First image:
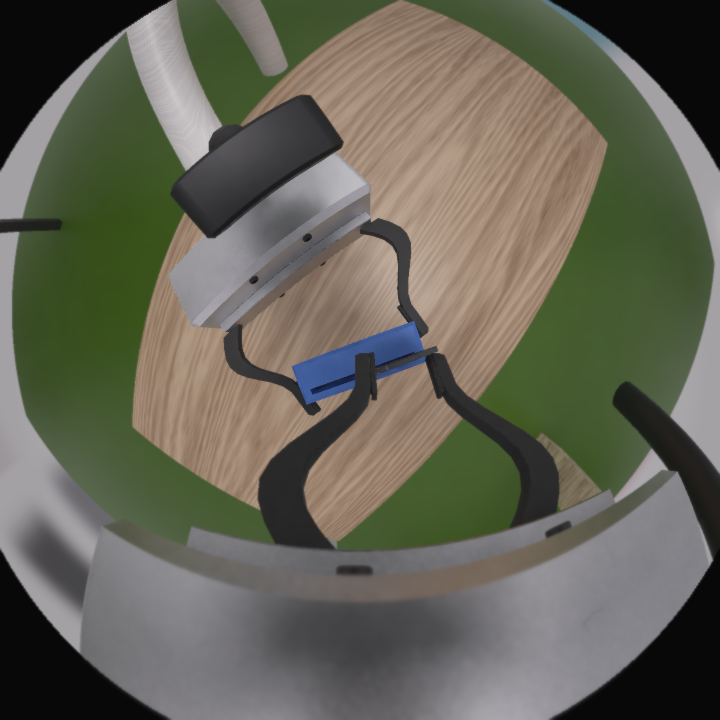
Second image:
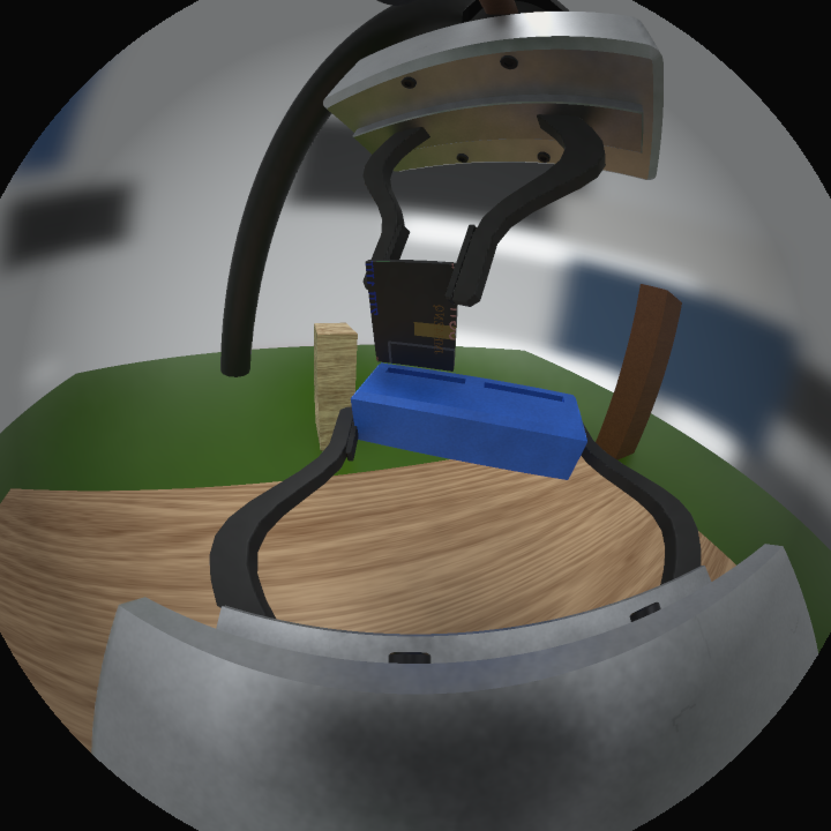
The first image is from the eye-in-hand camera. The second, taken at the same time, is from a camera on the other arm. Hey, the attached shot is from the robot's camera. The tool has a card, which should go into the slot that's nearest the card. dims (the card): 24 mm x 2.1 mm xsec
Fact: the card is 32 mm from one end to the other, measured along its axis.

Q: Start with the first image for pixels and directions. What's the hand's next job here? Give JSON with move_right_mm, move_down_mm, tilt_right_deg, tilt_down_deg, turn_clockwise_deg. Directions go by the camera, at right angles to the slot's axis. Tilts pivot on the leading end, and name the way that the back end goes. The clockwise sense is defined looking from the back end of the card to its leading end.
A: {"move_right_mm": -3.2, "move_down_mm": 1.1, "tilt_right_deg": 2, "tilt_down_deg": 7, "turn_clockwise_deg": 1}
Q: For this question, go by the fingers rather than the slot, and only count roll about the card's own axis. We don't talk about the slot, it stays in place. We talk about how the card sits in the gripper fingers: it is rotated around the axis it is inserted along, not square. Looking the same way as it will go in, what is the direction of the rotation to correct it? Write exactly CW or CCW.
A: CW
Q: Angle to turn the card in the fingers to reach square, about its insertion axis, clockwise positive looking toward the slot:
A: +20.3°
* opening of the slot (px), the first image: (391, 363)
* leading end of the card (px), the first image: (399, 361)
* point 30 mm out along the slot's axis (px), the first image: (399, 371)
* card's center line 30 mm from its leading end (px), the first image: (406, 360)
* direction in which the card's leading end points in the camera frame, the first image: [0.07, 0.02, 1.00]
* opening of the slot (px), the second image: (425, 375)
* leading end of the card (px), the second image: (414, 364)
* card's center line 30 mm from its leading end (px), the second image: (411, 268)
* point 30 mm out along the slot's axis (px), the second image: (427, 277)
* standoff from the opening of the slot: 3 mm
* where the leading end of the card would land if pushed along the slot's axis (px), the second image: (414, 373)
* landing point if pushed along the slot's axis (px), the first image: (398, 360)
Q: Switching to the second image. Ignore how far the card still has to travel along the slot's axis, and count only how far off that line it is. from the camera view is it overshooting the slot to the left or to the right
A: to the left
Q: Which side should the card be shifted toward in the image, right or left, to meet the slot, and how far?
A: Right, 3 mm
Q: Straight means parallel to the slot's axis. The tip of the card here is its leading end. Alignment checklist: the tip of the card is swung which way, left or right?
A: right
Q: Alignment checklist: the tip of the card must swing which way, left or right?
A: left
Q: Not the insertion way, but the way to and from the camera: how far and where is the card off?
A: 1 mm too far from the camera
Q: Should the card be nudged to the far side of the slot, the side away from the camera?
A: No
